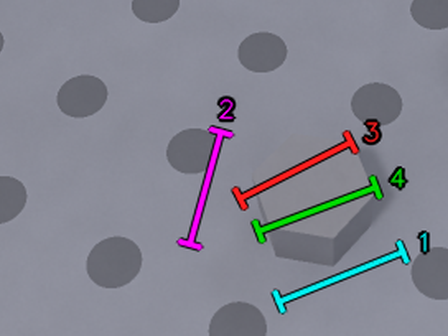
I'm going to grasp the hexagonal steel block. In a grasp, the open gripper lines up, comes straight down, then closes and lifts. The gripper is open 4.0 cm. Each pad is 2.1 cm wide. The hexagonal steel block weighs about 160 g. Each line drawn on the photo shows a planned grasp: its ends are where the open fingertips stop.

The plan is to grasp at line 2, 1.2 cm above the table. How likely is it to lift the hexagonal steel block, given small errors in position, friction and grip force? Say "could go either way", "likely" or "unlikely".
unlikely
